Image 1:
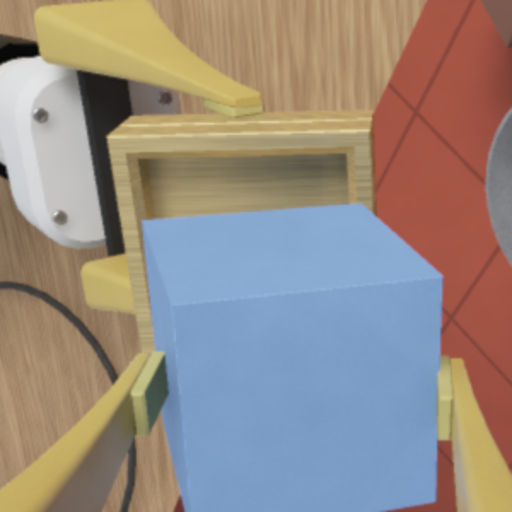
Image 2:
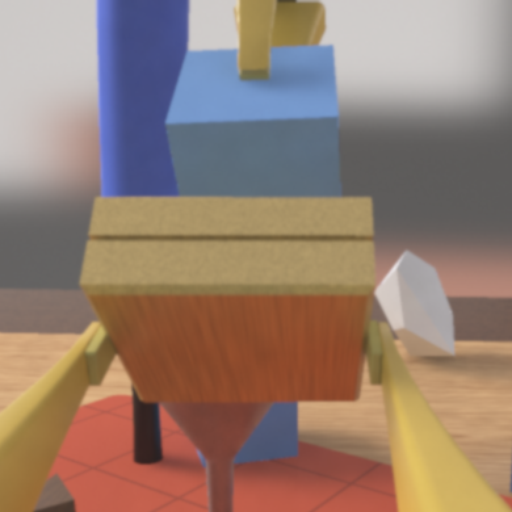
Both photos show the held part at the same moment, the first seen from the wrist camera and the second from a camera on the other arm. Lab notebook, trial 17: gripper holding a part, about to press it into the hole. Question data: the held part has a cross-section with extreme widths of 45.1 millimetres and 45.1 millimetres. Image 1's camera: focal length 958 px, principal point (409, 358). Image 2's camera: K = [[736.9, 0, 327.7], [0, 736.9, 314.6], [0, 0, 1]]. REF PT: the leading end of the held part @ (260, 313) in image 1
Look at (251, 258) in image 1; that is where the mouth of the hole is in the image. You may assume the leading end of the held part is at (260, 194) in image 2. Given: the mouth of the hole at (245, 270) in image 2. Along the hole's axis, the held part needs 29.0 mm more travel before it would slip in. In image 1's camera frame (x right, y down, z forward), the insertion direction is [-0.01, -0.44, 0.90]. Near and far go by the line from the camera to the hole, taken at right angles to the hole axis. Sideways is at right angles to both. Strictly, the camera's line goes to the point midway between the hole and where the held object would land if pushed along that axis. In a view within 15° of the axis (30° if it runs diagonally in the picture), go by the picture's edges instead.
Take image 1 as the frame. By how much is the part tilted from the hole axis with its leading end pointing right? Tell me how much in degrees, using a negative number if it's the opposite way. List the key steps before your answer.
Leading end at (260, 313)
30 mm back along its center line: (292, 370)
If it were straight, that would be at (239, 377)
The difference has a component of 47.9 px right
At about 5.39 px/mm, that's 47.9 / 5.39 = 8.9 mm
Its rear end leans asin(8.9 / 30) = 17° that way, so its leading end points left
Final answer: -17
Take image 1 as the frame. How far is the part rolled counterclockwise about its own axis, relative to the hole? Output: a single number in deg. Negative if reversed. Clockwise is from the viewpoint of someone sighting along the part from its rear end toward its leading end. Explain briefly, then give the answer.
Across its leading end, its midline runs from (152, 325) to (361, 302)
Matched to the hole, that would run from (153, 330) to (361, 298)
So it's rolled about 3° clockwise
Final answer: -3
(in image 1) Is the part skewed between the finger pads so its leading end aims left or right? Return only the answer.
left
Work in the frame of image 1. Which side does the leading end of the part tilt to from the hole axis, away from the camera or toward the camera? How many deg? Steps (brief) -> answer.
Leading end at (260, 313)
30 mm back along its center line: (292, 370)
If it were straight, that would be at (239, 377)
The difference has a component of 20.3 px toward the camera
At about 4.75 px/mm, that's 20.3 / 4.75 = 4.3 mm
Its rear end leans asin(4.3 / 30) = 8° that way, so its leading end points away from the camera
Final answer: 8 deg away
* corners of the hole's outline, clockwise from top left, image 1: (135, 161), (346, 155), (356, 346), (164, 351)
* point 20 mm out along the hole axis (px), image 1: (238, 288)
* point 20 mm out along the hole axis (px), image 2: (248, 207)
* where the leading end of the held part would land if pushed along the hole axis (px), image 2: (256, 282)
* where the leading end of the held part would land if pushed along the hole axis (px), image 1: (276, 266)
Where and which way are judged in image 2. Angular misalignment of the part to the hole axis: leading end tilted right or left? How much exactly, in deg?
1 deg left
